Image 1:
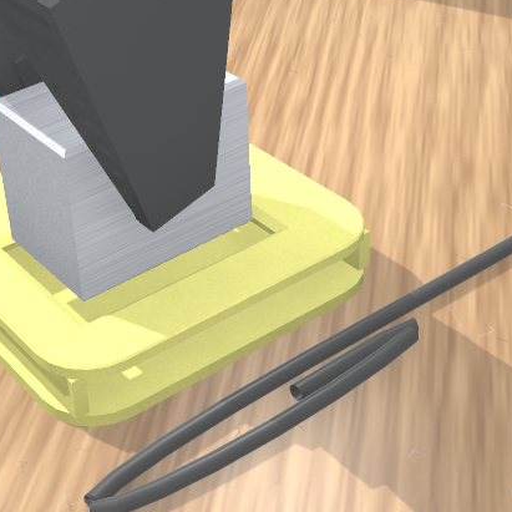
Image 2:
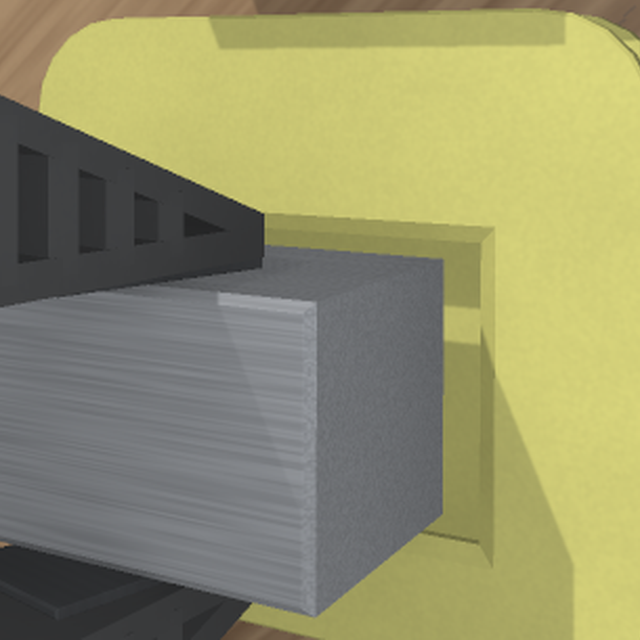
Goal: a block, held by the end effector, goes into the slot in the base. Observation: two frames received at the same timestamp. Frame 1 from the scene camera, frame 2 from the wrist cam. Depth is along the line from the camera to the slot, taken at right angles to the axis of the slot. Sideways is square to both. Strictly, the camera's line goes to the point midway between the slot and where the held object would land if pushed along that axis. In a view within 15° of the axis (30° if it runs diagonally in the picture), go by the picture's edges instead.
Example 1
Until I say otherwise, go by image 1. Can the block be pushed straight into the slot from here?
Yes. It's lined up and straight, so slide it straight in.
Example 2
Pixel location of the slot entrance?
x=137, y=235
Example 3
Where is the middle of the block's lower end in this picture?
x=132, y=232
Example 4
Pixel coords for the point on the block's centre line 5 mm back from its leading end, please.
x=130, y=213
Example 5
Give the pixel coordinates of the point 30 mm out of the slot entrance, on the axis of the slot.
x=125, y=109
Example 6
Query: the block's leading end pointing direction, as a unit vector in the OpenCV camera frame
[0.09, 0.86, 0.50]
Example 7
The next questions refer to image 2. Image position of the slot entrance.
x=280, y=370
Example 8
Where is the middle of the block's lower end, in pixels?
x=275, y=362
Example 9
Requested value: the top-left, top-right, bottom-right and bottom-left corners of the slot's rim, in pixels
x=113, y=218, x=477, y=244, x=475, y=548, x=113, y=478
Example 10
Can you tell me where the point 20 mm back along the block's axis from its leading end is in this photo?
x=188, y=397
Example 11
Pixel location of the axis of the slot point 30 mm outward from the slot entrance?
x=145, y=429
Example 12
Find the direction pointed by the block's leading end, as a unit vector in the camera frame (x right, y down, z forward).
[0.53, -0.01, 0.85]
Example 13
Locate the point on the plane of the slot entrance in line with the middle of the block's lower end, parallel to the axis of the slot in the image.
x=276, y=361
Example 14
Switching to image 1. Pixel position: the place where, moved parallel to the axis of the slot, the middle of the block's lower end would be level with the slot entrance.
x=132, y=234
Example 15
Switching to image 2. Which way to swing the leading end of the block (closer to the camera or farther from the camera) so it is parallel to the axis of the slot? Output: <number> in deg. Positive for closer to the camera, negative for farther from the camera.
0
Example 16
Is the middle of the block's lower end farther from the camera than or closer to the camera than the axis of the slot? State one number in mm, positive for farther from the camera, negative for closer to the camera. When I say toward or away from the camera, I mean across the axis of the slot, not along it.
0.1
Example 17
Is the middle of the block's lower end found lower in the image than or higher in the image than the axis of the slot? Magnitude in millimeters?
1.1 mm higher
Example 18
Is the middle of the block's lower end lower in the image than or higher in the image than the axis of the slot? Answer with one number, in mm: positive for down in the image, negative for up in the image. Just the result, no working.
-1.1
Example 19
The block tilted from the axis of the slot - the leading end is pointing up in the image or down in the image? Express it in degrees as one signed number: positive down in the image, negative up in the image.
0
